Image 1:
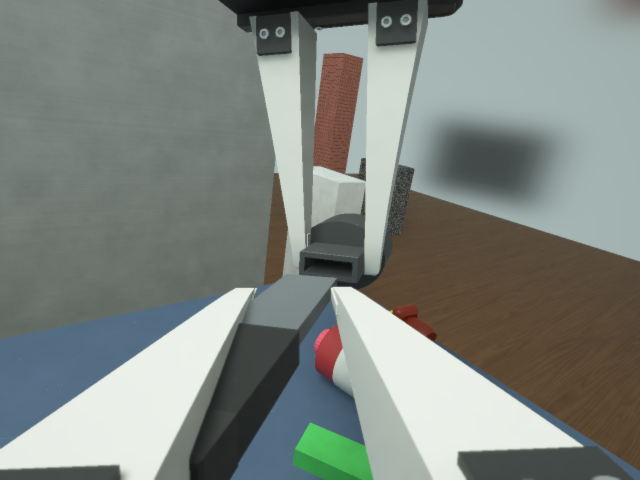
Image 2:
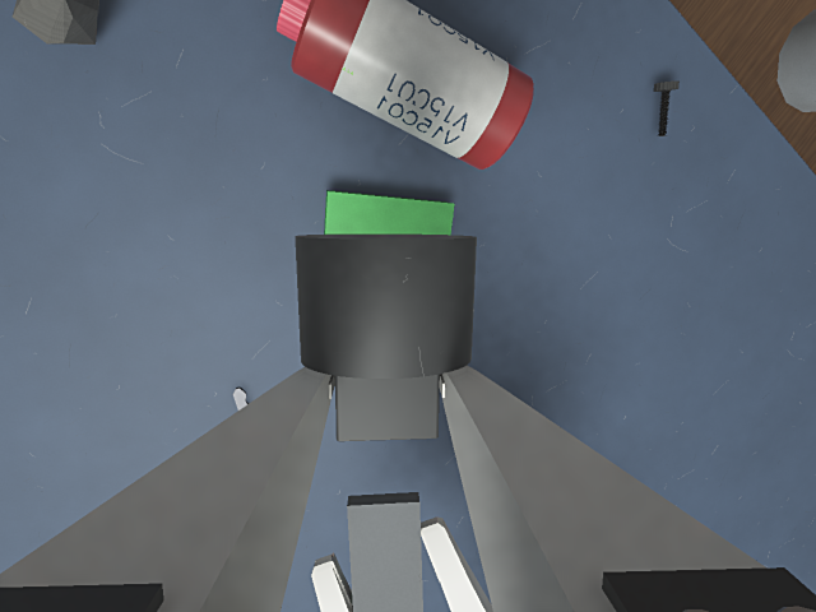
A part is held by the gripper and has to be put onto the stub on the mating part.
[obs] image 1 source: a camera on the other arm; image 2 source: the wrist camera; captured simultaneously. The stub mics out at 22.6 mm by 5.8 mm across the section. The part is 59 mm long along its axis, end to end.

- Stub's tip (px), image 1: [311, 282]
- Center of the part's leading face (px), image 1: [327, 267]
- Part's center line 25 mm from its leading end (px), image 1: [339, 255]
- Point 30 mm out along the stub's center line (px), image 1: [326, 266]
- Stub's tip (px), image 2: [383, 498]
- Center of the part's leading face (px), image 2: [387, 430]
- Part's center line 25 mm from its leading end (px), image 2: [386, 351]
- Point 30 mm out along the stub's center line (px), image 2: [379, 408]
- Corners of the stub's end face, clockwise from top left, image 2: [348, 495], [418, 491], [419, 502], [346, 506]
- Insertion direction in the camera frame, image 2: [0.03, 0.99, 0.16]
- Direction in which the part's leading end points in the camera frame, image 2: [-0.01, 0.98, 0.18]
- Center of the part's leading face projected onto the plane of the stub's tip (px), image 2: [390, 500]
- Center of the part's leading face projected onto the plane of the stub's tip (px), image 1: [315, 279]
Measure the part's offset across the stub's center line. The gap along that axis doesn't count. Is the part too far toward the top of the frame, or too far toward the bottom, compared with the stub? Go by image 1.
Too far toward the top
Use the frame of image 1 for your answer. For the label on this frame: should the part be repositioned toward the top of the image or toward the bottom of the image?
Bottom
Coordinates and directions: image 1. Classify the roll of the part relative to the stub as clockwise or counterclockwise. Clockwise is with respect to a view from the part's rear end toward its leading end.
Counterclockwise
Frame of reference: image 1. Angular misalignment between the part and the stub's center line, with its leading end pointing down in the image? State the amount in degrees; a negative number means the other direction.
1
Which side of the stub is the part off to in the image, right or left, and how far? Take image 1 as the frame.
Right, 2 mm
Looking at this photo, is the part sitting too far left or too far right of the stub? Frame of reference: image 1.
It's sitting too far right.
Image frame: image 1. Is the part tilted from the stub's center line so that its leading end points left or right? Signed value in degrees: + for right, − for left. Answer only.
-2
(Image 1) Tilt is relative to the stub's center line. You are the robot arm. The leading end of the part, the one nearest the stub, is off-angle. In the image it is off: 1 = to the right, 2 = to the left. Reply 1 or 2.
2
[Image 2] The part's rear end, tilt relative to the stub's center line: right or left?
Right
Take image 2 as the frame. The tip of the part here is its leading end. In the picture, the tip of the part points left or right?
left
